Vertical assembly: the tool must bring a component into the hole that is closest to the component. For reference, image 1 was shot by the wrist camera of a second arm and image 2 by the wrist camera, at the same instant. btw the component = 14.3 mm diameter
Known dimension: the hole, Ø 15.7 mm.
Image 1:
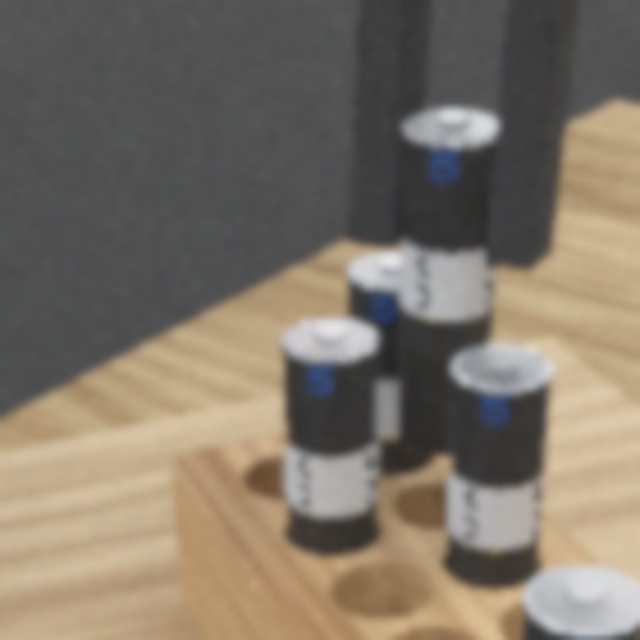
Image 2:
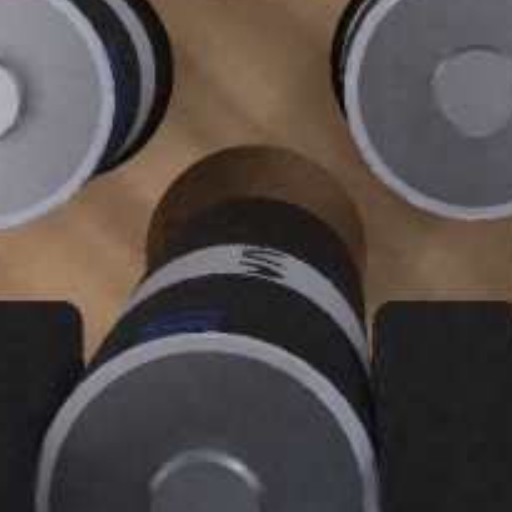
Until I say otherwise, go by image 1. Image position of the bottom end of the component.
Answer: [442, 436]
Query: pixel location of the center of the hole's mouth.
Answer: [438, 505]
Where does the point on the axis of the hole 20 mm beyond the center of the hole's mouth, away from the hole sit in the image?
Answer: [441, 395]
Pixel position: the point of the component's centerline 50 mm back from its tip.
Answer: [453, 125]
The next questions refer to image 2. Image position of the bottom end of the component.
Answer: [254, 304]
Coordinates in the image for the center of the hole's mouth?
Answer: [256, 254]
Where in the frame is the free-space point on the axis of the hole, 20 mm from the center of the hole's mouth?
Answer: [244, 298]
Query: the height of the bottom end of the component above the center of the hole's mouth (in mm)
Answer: 11.9 mm
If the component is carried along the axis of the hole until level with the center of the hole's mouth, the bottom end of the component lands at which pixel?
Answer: [260, 277]
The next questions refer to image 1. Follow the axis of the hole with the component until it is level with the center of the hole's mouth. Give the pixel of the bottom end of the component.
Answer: [440, 500]
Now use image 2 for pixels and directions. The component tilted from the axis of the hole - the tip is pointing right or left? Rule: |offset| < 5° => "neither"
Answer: neither
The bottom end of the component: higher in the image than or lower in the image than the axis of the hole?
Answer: Lower
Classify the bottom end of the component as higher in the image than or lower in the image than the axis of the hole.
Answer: Lower
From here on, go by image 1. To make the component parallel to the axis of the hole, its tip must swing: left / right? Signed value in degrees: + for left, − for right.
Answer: 0
